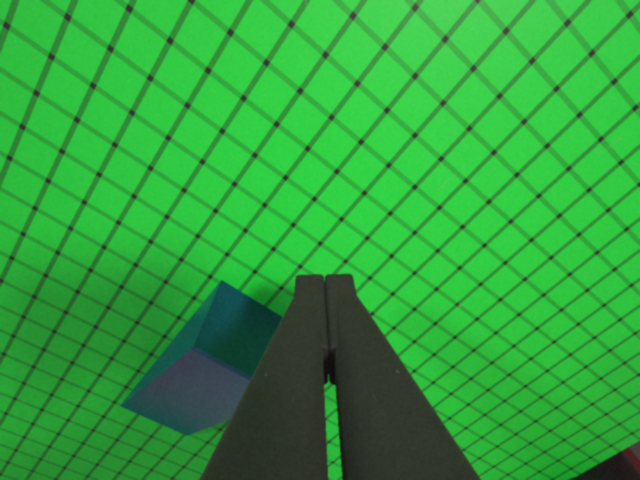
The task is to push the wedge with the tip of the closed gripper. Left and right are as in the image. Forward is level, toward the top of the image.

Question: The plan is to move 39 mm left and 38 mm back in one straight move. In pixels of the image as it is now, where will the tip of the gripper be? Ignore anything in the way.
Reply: (219, 376)

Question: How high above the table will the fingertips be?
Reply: 37 mm

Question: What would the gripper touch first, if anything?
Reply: The wedge

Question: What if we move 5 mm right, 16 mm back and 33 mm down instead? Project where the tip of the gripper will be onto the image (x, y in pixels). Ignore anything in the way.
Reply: (332, 277)

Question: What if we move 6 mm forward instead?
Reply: (324, 274)

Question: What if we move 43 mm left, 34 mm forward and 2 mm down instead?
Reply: (179, 190)

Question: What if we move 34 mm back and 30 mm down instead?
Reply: (321, 315)

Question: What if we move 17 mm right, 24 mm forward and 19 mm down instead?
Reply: (371, 203)

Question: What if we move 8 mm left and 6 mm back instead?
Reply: (302, 306)

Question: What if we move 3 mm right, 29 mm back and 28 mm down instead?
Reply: (328, 310)

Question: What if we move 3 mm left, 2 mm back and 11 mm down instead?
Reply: (313, 277)
